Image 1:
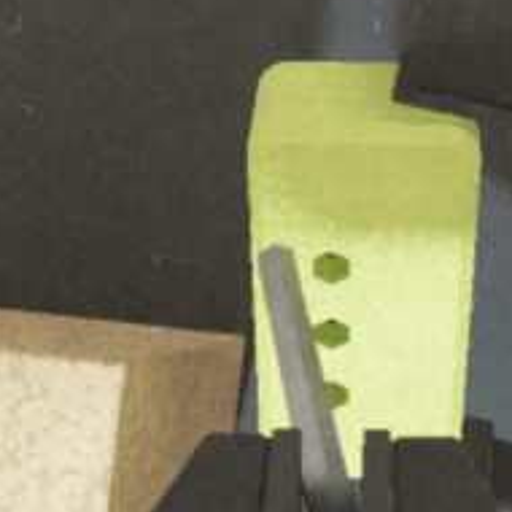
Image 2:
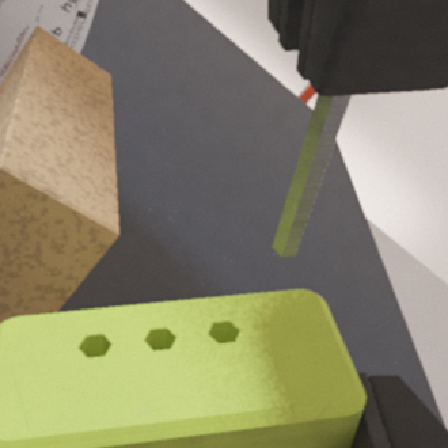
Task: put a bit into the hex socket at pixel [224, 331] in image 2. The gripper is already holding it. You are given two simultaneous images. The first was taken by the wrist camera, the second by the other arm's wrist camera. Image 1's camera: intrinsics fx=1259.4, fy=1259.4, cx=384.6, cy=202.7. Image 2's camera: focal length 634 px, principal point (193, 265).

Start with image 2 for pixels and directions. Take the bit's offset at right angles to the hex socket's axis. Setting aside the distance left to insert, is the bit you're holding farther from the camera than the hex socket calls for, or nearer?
Farther
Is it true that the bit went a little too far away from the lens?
Yes
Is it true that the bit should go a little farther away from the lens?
No
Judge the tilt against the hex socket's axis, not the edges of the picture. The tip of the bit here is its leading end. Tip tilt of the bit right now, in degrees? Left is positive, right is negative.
+5°
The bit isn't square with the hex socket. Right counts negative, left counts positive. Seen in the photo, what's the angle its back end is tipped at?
-5°
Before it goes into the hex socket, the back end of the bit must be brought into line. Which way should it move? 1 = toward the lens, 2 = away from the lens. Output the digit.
2
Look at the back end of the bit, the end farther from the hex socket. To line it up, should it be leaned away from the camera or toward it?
Away
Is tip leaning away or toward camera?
away
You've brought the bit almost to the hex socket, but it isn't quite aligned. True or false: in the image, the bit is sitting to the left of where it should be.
False
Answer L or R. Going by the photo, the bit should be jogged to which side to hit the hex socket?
L
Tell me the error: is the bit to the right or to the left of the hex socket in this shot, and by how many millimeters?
To the right, 7.8 millimeters
